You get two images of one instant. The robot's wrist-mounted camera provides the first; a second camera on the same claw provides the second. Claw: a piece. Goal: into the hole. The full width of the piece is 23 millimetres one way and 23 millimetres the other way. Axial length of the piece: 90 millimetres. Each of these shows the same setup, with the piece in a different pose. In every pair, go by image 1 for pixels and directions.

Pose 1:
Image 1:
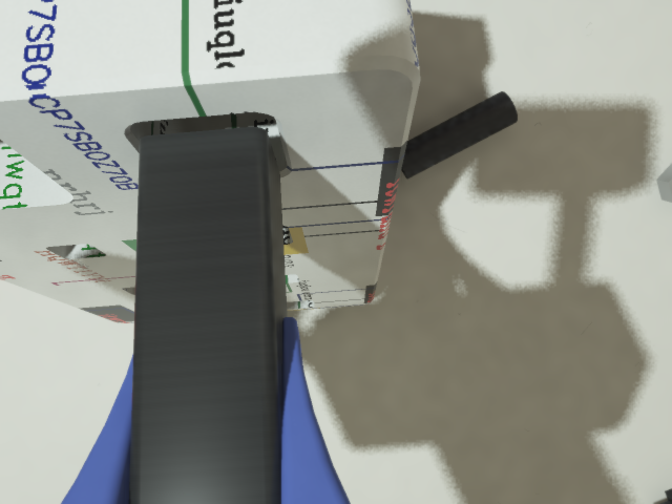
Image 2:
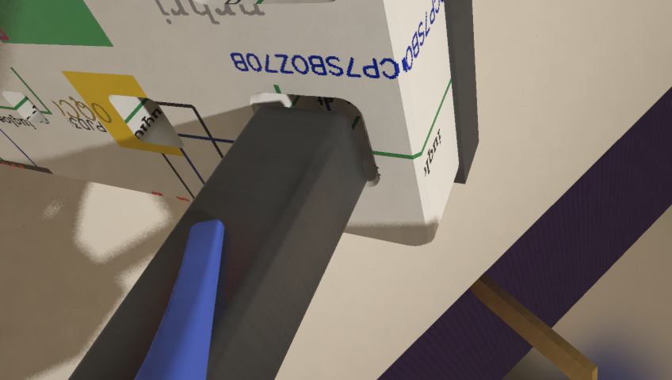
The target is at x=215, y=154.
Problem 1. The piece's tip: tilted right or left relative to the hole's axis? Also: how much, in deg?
0 deg
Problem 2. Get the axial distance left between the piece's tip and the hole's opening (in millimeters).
1.3 mm

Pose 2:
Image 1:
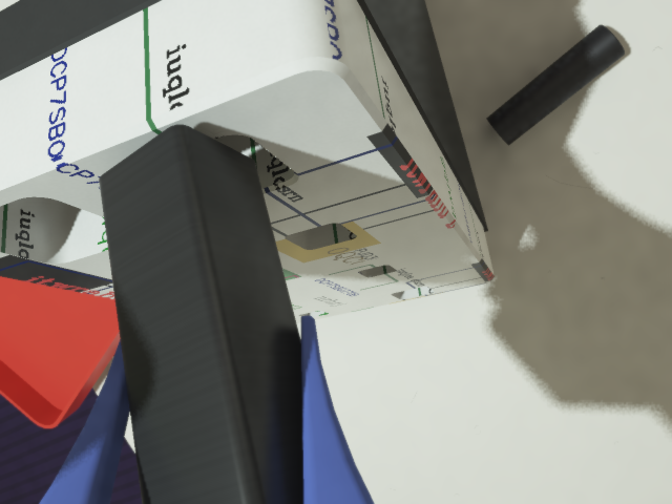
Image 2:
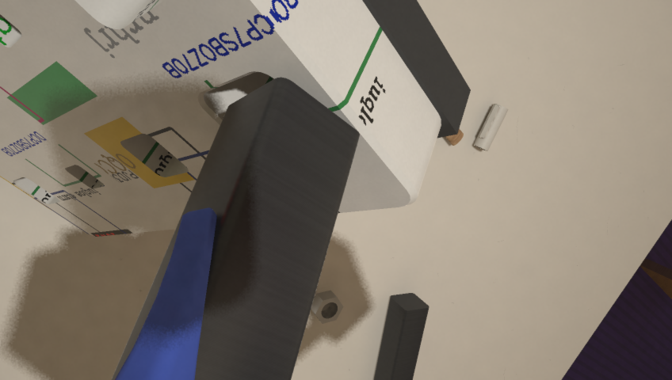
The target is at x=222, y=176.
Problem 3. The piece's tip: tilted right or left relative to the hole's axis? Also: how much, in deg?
left, 7 deg
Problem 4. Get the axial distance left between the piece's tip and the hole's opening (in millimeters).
3.7 mm

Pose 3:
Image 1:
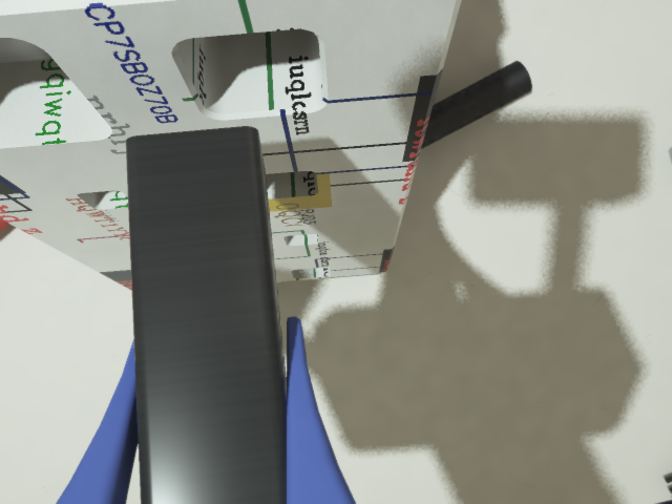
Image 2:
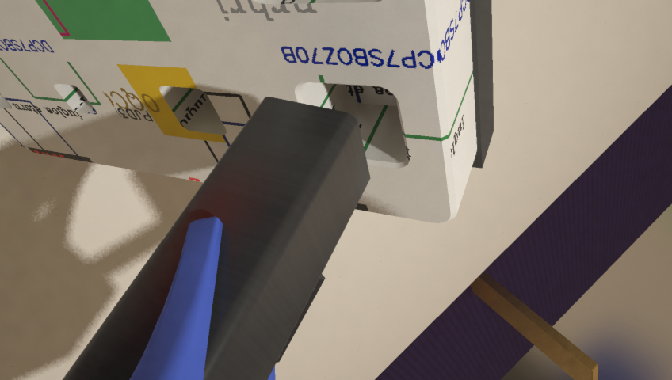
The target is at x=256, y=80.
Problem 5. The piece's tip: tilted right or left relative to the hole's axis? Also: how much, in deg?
left, 3 deg
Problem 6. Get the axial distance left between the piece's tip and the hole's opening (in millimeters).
16.3 mm

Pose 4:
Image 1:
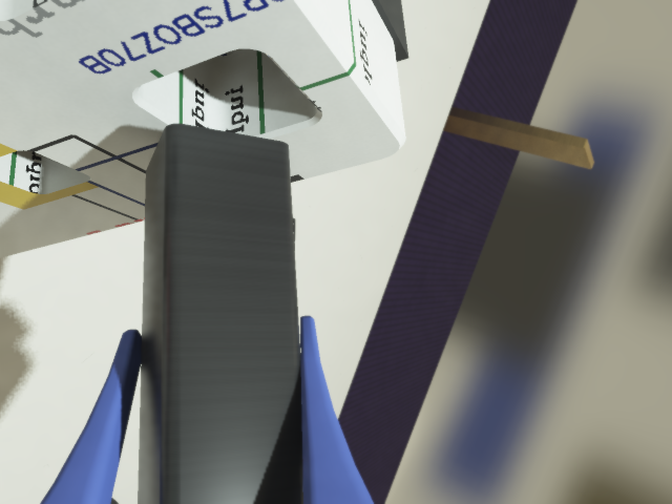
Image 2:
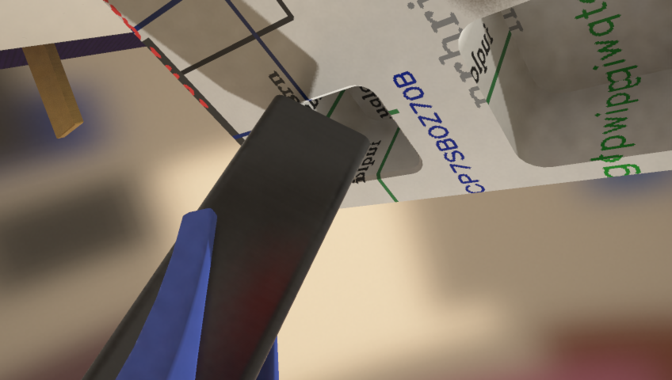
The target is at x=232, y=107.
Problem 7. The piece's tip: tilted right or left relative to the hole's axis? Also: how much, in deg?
0 deg
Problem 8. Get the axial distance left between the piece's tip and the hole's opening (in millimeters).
7.6 mm

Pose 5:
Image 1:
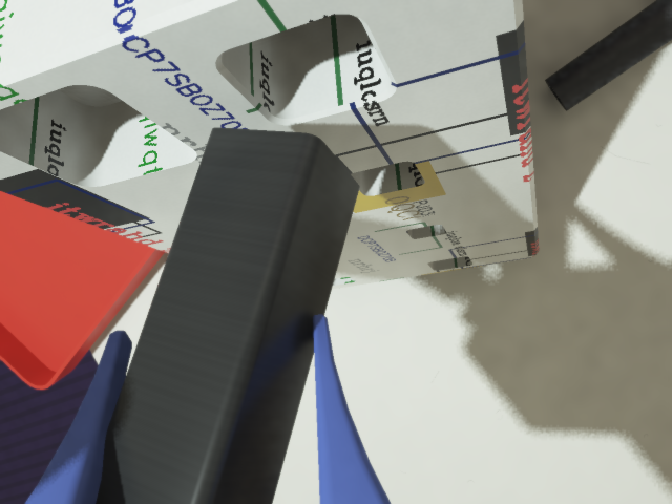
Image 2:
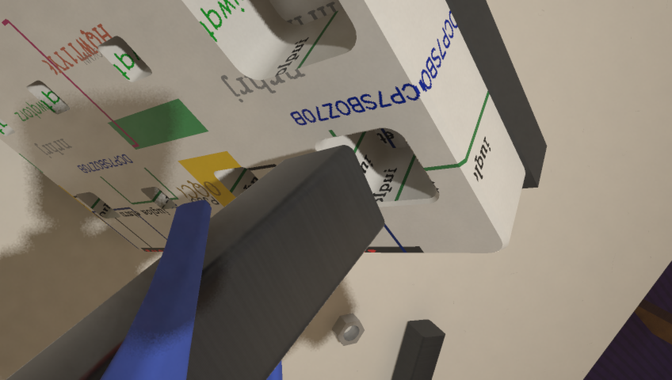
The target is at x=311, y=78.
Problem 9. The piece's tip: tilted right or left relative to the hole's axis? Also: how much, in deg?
right, 19 deg
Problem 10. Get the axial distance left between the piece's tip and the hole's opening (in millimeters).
13.5 mm

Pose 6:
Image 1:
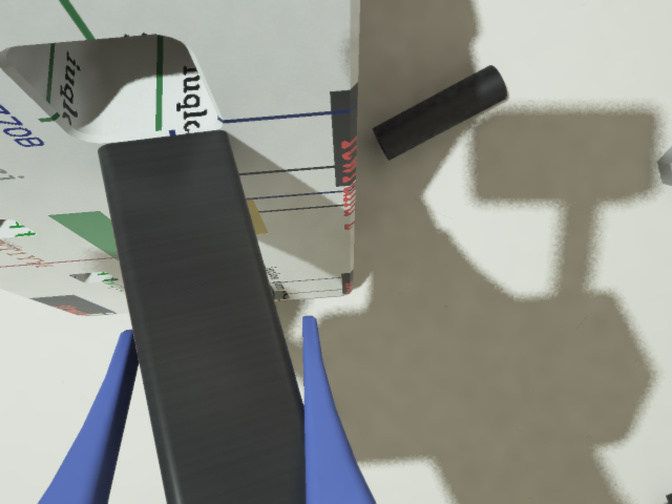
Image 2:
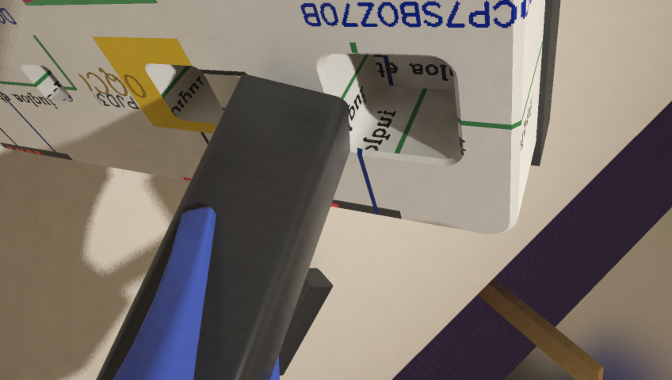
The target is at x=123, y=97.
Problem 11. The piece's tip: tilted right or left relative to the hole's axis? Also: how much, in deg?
left, 12 deg
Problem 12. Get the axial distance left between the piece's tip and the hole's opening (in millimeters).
3.3 mm
